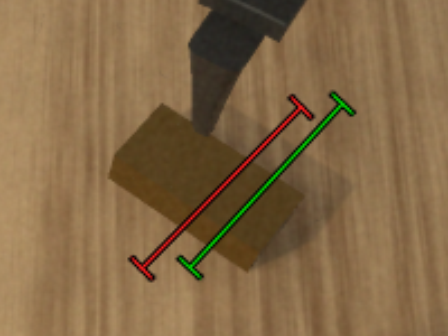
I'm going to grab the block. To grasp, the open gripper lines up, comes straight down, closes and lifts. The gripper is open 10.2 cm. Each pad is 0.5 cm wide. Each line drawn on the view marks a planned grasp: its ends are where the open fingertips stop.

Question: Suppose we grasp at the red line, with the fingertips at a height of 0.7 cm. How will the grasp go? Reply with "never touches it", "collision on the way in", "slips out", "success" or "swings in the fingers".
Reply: success
